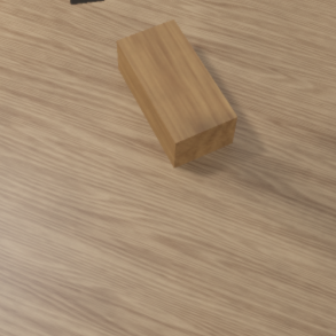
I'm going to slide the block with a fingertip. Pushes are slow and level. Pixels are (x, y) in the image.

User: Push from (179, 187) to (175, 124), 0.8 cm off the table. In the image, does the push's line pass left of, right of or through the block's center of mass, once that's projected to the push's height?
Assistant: Through it

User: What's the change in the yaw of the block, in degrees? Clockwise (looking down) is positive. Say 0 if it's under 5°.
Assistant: 0
